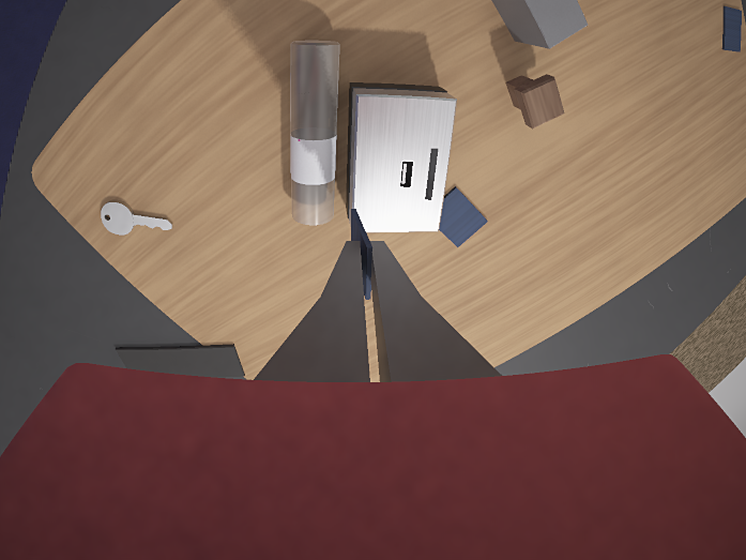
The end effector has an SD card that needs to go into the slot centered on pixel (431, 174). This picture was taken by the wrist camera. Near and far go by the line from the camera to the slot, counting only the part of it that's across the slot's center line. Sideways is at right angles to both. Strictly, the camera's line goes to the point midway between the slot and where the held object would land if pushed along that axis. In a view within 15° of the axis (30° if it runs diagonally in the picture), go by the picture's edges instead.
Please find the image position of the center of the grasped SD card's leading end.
[353, 232]
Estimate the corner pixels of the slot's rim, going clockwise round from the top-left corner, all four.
[431, 148], [438, 148], [431, 199], [424, 199]
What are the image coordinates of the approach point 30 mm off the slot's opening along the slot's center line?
[451, 204]
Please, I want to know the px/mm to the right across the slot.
2.2
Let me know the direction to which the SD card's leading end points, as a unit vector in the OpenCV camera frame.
[-0.18, -0.53, 0.83]
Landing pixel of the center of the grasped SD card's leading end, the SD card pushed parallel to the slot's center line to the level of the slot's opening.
[351, 220]
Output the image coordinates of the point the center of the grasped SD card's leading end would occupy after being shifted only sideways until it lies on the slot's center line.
[438, 184]
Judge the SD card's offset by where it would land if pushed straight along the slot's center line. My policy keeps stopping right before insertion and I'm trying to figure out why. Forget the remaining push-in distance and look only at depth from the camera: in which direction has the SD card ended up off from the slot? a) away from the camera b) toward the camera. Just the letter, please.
a
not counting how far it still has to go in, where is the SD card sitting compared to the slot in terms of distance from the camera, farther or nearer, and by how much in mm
farther, 6.7 mm
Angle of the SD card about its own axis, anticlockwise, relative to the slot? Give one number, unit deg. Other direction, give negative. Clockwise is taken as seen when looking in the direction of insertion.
2
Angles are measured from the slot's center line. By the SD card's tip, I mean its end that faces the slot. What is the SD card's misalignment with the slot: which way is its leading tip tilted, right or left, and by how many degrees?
Left, 5 degrees
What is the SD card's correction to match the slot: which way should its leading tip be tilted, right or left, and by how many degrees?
Right, 5 degrees
